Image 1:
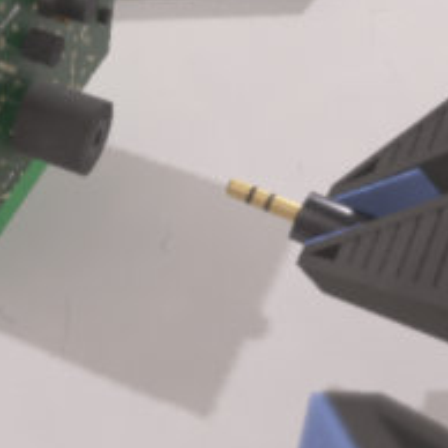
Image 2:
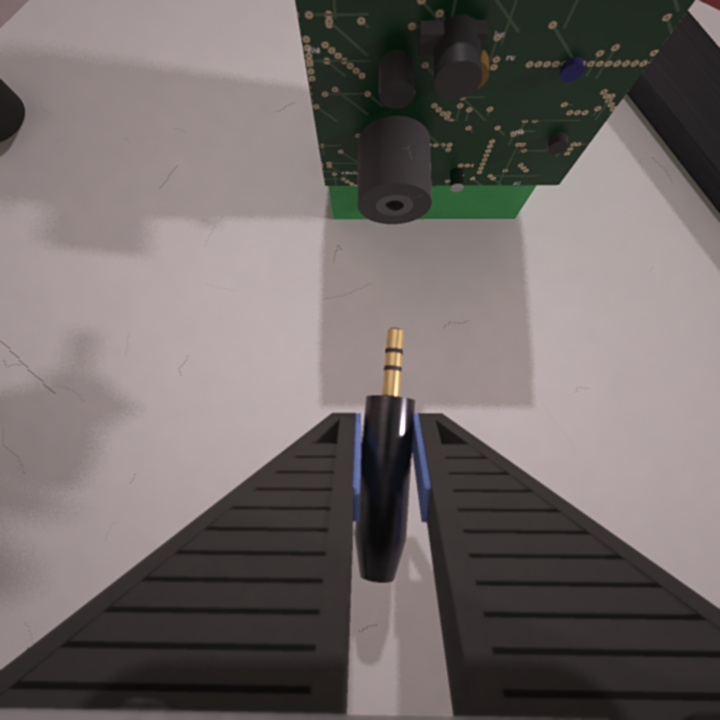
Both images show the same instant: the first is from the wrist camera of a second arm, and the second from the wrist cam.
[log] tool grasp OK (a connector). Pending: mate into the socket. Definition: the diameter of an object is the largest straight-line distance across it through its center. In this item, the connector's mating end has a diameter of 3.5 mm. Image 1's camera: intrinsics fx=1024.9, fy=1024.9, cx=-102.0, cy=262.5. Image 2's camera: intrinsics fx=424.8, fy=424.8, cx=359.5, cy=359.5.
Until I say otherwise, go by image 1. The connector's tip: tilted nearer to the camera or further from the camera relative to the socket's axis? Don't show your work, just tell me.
Further
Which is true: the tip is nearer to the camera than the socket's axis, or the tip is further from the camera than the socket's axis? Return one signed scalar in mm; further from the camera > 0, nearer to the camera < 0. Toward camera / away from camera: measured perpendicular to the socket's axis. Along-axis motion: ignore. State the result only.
0.4
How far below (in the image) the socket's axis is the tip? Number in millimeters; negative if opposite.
0.4
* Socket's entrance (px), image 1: [97, 139]
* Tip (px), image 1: [228, 185]
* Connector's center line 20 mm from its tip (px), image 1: [332, 228]
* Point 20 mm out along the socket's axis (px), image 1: [194, 171]
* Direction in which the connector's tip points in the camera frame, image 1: [-0.81, -0.42, 0.42]
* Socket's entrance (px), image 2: [394, 205]
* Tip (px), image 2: [395, 329]
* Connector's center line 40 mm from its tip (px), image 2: [379, 540]
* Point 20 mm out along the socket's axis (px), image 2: [395, 295]
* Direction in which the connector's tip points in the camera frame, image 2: [0.09, -0.98, 0.19]
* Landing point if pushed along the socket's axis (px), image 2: [394, 207]
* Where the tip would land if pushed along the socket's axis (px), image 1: [97, 141]
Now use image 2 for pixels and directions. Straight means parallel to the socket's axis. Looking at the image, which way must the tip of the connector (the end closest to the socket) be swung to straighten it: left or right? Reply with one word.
left
